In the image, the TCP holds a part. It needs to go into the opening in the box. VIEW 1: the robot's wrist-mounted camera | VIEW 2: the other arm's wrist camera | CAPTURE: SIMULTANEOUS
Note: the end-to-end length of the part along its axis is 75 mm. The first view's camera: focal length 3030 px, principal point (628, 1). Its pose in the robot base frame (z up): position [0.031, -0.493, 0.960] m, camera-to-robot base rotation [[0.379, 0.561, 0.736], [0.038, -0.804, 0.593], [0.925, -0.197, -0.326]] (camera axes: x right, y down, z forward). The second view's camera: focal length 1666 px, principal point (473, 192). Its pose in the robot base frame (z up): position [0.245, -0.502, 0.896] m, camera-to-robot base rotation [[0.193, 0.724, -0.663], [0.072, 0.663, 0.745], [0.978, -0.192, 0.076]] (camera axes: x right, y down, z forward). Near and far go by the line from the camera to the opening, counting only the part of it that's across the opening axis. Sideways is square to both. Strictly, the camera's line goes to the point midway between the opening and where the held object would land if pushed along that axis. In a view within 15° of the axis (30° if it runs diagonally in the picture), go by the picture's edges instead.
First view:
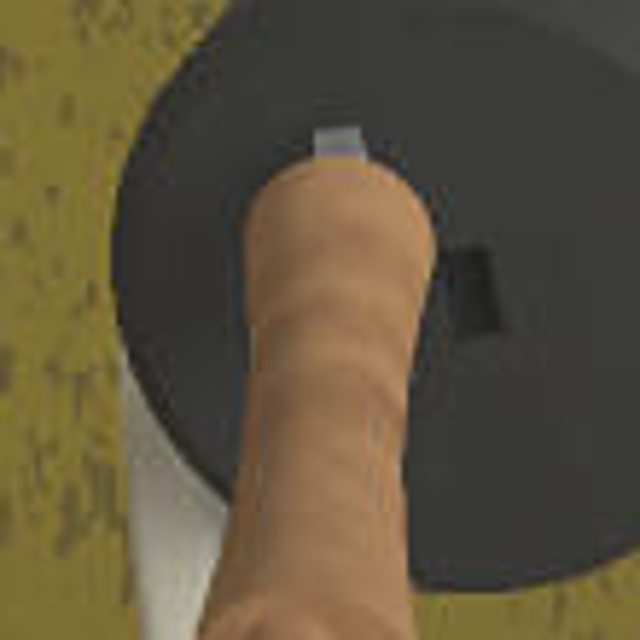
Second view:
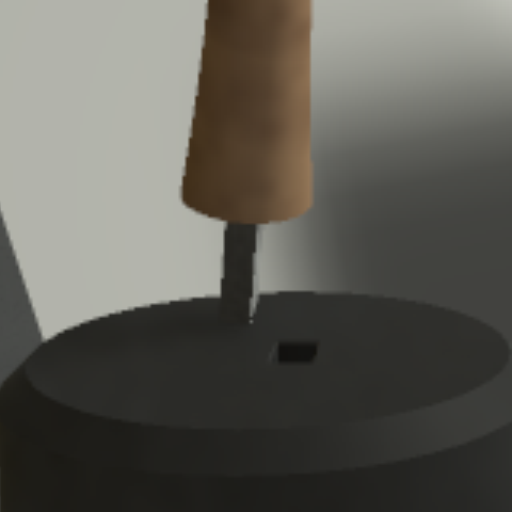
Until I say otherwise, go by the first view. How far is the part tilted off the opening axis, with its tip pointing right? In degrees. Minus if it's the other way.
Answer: -10

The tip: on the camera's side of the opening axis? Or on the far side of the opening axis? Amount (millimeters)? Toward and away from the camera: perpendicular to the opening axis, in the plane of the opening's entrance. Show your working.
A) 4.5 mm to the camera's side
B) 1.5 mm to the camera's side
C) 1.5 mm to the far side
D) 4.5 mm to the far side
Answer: The first view: tip at (346, 164), opening at (469, 294)
The second view: tip at (238, 311), opening at (294, 351)
Let g be the gap along the axis, d the offset away from the first view's camera, and s the offset to the right in the first view
s ≈ -9.6 mm
In the first view it looks -4.5 mm out along the axis: 0.39 g + 0.92 d + 0.06 s = -4.5
In the second view it looks 3.3 mm out along the axis: 0.96 g - 0.21 d - 0.18 s = 3.3
Solving: g = 0.6 mm, d = -4.5 mm
So: A

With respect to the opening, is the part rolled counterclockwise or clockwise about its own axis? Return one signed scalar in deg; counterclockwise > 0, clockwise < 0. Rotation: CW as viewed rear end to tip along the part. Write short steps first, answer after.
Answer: Across its tip, its midline runs from (325, 168) to (367, 160)
Matched to the opening, that would run from (325, 168) to (367, 160)
So it's rolled about 0°
So: 0

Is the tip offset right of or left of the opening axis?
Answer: Left

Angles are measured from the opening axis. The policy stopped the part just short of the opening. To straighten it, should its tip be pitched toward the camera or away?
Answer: Its tip should be pitched away from the camera.

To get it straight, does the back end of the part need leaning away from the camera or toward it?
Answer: Toward the camera
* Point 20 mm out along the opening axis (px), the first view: (414, 436)
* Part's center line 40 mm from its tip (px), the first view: (313, 564)
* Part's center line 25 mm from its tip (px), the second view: (259, 10)
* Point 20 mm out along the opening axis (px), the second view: (288, 87)
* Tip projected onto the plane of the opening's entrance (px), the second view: (238, 319)
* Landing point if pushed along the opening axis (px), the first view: (348, 160)
